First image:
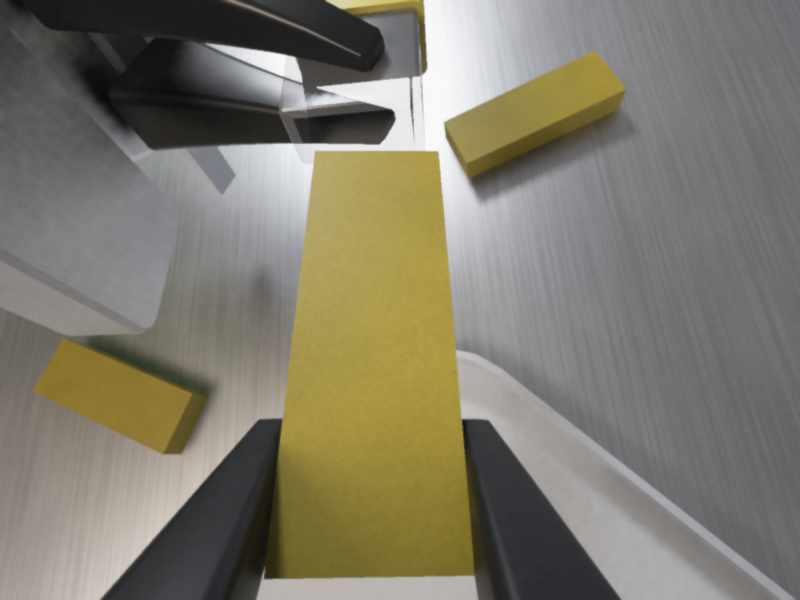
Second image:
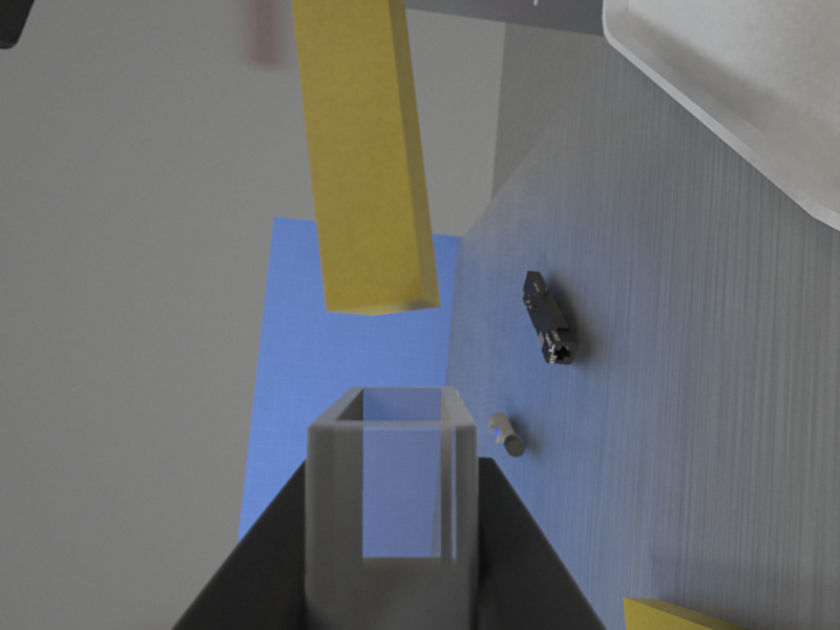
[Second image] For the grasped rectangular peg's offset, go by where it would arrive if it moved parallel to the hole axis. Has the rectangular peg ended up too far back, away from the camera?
Yes

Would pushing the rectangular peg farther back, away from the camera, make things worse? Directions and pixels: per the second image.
Yes

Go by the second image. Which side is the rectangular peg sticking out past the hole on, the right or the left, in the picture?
left

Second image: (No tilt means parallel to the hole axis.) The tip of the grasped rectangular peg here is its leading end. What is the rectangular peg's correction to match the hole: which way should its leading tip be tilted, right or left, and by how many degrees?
Left, 7 degrees
